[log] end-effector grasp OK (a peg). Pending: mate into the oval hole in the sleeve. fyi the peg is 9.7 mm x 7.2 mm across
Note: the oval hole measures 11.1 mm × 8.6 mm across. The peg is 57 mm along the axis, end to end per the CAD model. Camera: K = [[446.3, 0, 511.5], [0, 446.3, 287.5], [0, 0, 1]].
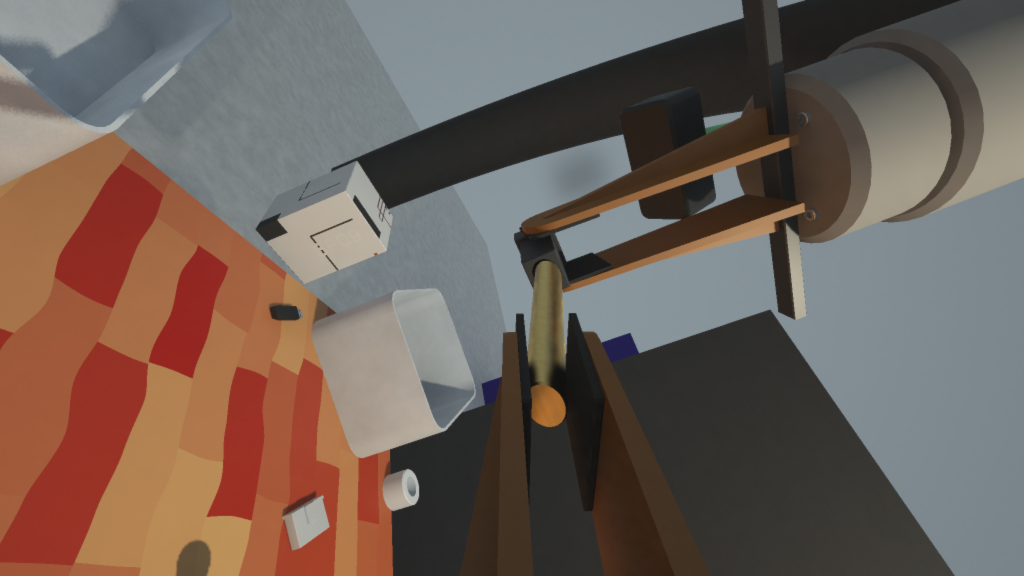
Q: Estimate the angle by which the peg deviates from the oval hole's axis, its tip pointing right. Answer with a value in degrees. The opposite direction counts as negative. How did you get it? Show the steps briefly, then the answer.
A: Tip at (548, 275)
50 mm back along its center line: (545, 379)
If it were straight, that would be at (570, 372)
The difference has a component of 25.5 px left
At about 5.5 px/mm, that's 25.5 / 5.5 = 4.6 mm
Its rear end leans asin(4.6 / 50) = 5° that way, so its tip points right
Answer: 5
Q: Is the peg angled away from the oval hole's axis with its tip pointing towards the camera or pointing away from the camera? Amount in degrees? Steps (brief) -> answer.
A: Tip at (548, 275)
50 mm back along its center line: (545, 379)
If it were straight, that would be at (570, 372)
The difference has a component of 3.0 px away from the camera
At about 4.68 px/mm, that's 3.0 / 4.68 = 0.6 mm
Its rear end leans asin(0.6 / 50) = 1° that way, so its tip points towards the camera
Answer: 1° towards
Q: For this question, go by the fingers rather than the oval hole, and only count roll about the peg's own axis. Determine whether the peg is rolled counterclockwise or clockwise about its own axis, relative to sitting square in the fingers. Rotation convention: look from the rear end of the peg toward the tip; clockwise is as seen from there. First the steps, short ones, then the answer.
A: Across its tip, its midline runs from (536, 279) to (560, 272)
Square in the fingers, that would run from (535, 275) to (561, 276)
So it's rolled about 21° counterclockwise
Answer: Counterclockwise
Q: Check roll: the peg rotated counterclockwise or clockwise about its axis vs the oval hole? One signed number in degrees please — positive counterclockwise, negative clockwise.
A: -3
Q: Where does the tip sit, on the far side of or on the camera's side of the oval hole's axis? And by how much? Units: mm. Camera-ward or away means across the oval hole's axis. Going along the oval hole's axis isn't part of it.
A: 5.2 mm to the camera's side
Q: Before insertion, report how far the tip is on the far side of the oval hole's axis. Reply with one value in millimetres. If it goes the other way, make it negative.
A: -5.2
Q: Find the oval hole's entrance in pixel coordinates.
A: (546, 275)
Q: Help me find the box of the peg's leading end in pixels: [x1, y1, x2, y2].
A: [535, 260, 561, 290]
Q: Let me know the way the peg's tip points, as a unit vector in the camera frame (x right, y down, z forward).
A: [0.08, -0.41, 0.91]
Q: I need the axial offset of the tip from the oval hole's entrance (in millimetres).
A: 14.6
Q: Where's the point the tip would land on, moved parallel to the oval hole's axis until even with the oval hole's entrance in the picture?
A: (544, 259)
